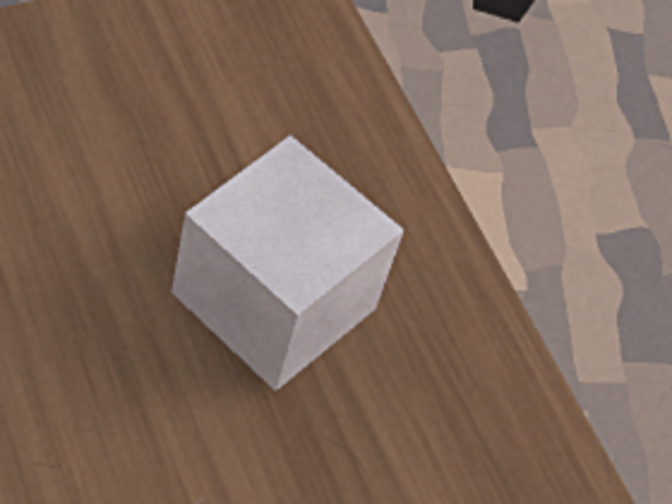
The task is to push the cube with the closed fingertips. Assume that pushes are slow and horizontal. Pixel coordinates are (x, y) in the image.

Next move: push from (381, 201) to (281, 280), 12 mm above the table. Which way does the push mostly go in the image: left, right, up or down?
left

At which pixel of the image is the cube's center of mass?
(283, 262)

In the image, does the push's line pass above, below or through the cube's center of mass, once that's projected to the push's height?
Through it

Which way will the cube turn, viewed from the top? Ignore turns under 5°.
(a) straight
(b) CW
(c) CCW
a
